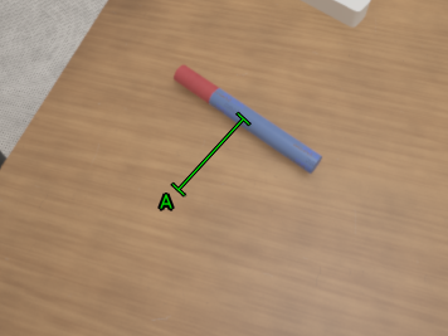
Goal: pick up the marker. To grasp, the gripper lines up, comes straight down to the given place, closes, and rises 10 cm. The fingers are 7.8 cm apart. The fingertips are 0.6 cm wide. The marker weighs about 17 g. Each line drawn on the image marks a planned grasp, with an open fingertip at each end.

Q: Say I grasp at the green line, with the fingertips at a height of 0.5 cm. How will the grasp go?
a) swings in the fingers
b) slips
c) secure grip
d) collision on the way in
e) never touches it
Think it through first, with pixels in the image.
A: Open fingertips: [178, 189] and [243, 118]
Way in: a finger hits the marker at [241, 109].
Answer: d
